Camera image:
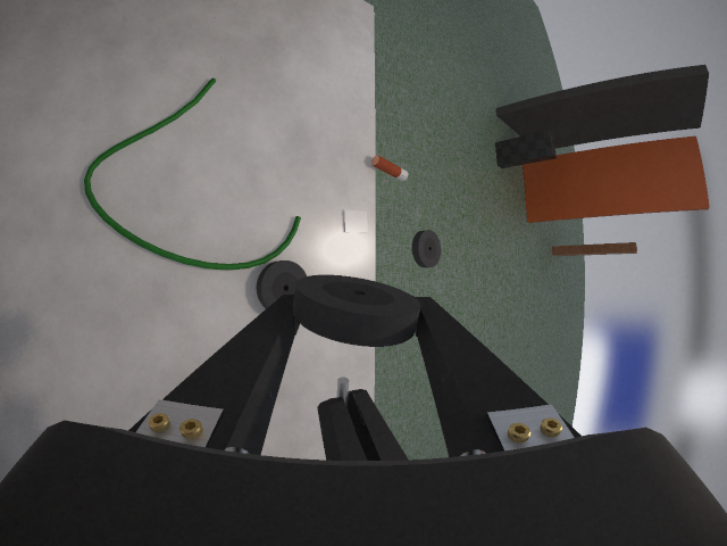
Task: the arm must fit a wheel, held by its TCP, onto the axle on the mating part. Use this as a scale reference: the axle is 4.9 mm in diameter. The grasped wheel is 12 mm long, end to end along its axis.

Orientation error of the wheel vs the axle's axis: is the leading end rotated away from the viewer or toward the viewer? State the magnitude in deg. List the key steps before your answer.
If it were straight, the wheel would be seen about 65° from end-on
It's seen about 70° from end-on
Its rear end leans 70 - 65 = 5° away from the viewer, so its leading end points toward the viewer
=> toward, 5 degrees
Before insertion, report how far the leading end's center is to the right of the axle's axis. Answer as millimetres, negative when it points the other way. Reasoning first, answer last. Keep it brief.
Leading end at (353, 319), axle at (343, 380)
Gap along the axis ≈ 27.9 mm
Pushed straight on, it lands at (349, 377)
Its miss has a component of 6.4 px to the right
Scale that way ≈ 2.33 px/mm
Offset = 6.4 / 2.33 = 2.7 mm
=> 2.7
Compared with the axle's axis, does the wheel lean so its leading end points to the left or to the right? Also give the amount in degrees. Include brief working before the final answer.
Leading end at (353, 319)
10 mm back along its center line: (358, 296)
If it were straight, that would be at (355, 296)
The difference has a component of 2.8 px to the right
At about 2.58 px/mm, that's 2.8 / 2.58 = 1.1 mm
Its rear end leans asin(1.1 / 10) = 6° that way, so its leading end points to the left
=> left, 6 degrees
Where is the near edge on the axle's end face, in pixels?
(343, 383)
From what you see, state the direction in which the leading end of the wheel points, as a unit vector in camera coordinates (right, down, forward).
[-0.18, 0.96, 0.21]
